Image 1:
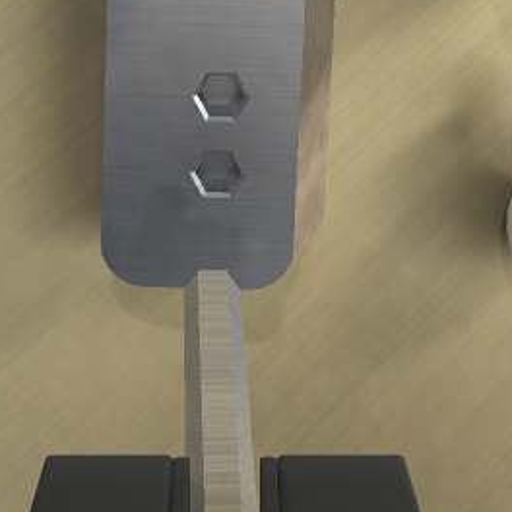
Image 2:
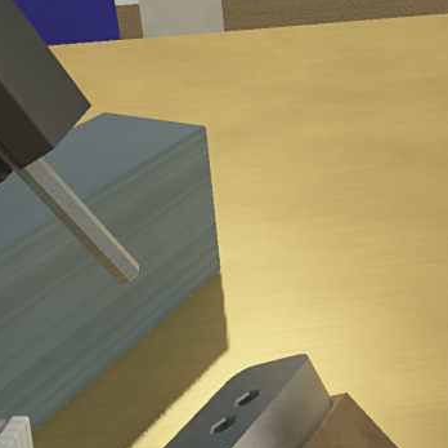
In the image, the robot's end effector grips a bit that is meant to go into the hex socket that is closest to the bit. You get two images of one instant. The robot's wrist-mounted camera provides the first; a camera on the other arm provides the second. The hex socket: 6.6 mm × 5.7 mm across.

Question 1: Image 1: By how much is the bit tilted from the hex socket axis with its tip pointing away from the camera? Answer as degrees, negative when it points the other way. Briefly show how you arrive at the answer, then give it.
If it were straight, the bit would be seen about 23° from end-on
It's seen about 40° from end-on
Its rear end leans 40 - 23 = 17° further from the camera, so its tip points nearer to the camera
Final answer: -17

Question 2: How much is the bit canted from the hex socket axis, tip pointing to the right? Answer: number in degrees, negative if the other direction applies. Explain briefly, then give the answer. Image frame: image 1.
Tip at [211, 288]
20 mm back along its center line: [218, 439]
If it were straight, that would be at [211, 381]
The difference has a component of 6.9 px to the right
At about 11.42 px/mm, that's 6.9 / 11.42 = 0.6 mm
Its rear end leans asin(0.6 / 20) = 2° that way, so its tip points to the left
Final answer: -2

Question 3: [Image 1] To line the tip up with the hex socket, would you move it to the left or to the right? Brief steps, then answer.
Tip at [211, 288], hex socket at [218, 173]
Gap along the axis ≈ 39.5 mm
Pushed straight in, it lands at [212, 172]
Its miss has a component of 6.4 px to the left
Scale that way ≈ 7.22 px/mm
Offset = 6.4 / 7.22 = 0.9 mm
Final answer: right

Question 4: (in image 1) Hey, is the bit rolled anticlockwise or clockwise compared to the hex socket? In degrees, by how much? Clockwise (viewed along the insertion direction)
anticlockwise, 2 deg
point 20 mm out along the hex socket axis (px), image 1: [219, 224]
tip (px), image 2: [131, 276]
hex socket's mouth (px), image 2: [223, 424]
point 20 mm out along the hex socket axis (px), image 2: [179, 351]
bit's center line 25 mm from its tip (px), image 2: [48, 187]
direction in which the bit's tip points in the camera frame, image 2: [0.55, 0.64, 0.53]
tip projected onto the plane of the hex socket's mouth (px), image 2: [220, 424]

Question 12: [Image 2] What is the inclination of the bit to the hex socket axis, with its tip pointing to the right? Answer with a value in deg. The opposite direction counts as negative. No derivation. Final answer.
+11

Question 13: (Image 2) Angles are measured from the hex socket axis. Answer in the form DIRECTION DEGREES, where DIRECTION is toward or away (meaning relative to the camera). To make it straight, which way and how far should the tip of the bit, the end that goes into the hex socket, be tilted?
toward 13

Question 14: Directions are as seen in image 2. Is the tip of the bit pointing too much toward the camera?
No
